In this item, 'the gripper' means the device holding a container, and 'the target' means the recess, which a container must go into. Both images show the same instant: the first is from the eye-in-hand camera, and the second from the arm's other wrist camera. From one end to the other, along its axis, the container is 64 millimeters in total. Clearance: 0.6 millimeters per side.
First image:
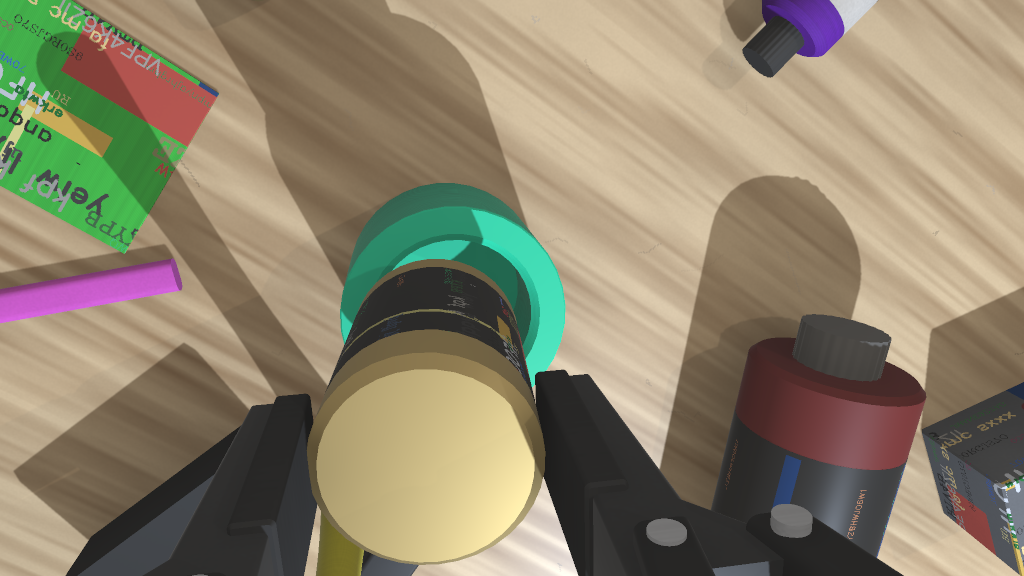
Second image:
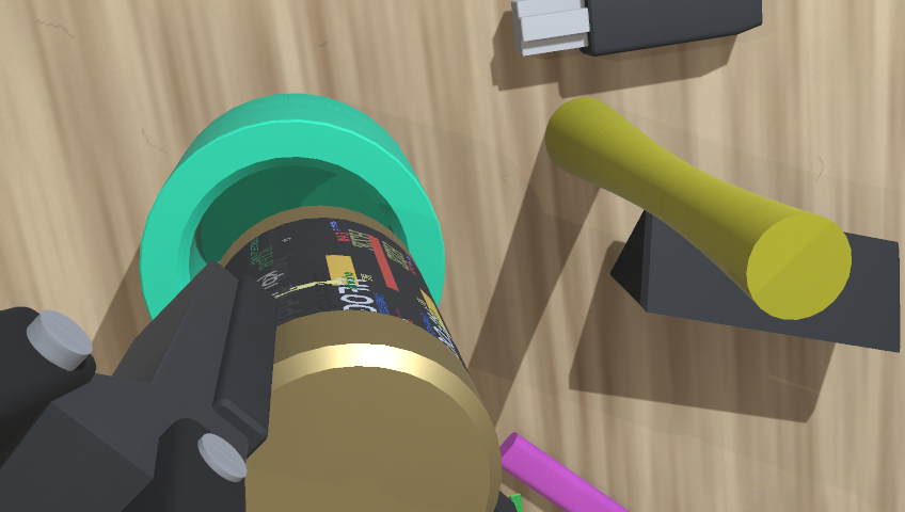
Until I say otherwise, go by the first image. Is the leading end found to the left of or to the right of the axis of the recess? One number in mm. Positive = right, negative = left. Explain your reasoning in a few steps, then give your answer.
Leading end at [436, 334], recess at [455, 318]
Gap along the axis ≈ 10.5 mm
Pushed straight in, it lands at [434, 320]
Its miss has a component of 20.5 px left
Scale that way ≈ 3.91 px/mm
Offset = 20.5 / 3.91 = 5.2 mm
=> -5.2

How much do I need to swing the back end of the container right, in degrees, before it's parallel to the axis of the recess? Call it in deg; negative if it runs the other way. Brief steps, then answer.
Leading end at [436, 334]
50 mm back along its center line: [429, 430]
If it were straight, that would be at [449, 428]
The difference has a component of 20.3 px left
At about 5.61 px/mm, that's 20.3 / 5.61 = 3.6 mm
Its back end leans asin(3.6 / 50) = 4° that way, so its leading end points right
=> 4
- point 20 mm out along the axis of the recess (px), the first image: [461, 345]
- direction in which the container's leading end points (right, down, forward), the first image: [-0.07, -0.29, 0.96]
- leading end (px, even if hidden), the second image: [317, 305]
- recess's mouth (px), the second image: [295, 270]
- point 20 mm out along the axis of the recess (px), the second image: [294, 304]
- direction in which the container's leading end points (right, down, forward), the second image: [-0.19, -0.32, 0.93]
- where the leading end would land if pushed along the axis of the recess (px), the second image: [316, 287]

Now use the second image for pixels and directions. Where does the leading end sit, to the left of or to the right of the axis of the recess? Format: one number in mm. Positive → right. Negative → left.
4.0

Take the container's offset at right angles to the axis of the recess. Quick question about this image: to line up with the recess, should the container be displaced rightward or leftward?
It should be displaced leftward.
